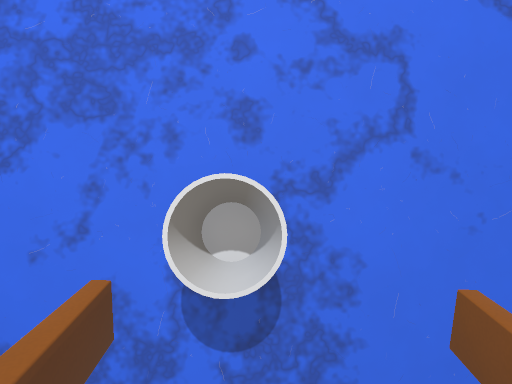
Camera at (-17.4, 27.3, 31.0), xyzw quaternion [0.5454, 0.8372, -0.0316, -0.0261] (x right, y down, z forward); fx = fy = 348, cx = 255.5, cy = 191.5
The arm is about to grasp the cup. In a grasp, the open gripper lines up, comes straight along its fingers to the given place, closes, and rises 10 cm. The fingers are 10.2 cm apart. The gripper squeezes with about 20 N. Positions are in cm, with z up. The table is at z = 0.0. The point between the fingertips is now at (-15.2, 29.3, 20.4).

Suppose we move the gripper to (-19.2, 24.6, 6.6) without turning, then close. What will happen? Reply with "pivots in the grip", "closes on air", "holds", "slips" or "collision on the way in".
slips
